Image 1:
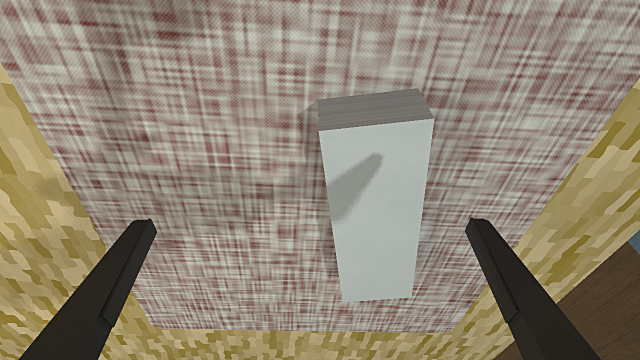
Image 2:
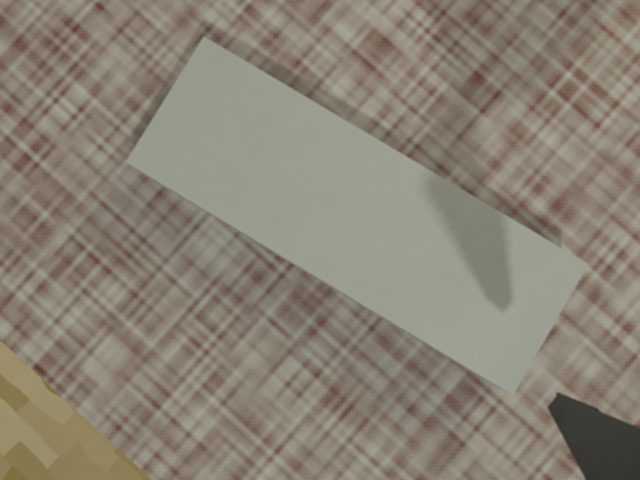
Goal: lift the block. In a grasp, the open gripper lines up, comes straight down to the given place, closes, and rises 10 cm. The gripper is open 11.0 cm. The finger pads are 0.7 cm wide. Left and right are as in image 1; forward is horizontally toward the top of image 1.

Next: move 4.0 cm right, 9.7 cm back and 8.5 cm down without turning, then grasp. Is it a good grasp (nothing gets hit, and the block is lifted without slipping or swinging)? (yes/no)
yes

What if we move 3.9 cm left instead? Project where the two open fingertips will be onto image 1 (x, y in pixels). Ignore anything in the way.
(39, 226) and (356, 225)

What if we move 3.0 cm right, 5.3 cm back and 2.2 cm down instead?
(265, 260) and (480, 259)

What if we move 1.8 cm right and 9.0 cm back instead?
(244, 337) and (451, 334)

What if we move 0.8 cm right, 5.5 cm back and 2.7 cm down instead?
(223, 255) and (434, 254)

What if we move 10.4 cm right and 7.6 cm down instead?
(405, 112) and (611, 113)

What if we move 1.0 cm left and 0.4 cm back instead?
(130, 232) and (437, 231)

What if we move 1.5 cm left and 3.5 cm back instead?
(146, 281) and (408, 279)

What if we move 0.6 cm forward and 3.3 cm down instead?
(178, 153) and (444, 154)
